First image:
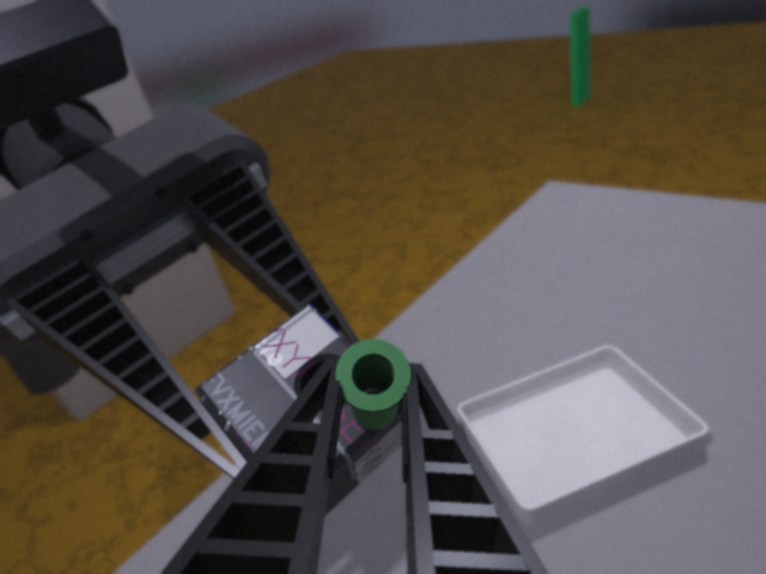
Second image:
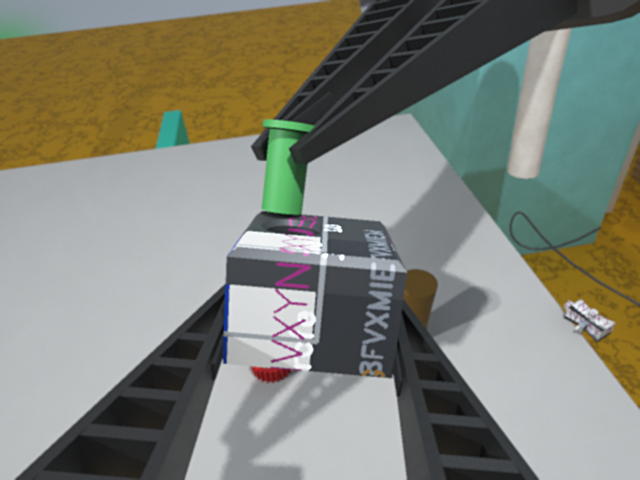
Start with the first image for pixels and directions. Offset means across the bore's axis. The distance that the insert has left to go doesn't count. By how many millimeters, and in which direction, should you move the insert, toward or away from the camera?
10.7 mm away from the camera
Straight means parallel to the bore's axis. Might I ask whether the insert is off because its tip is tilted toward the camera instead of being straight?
No
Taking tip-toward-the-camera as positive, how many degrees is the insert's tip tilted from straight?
-7 degrees
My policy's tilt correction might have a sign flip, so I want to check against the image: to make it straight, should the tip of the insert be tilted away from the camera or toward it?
The tip should be tilted toward the camera.
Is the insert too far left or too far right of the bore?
right
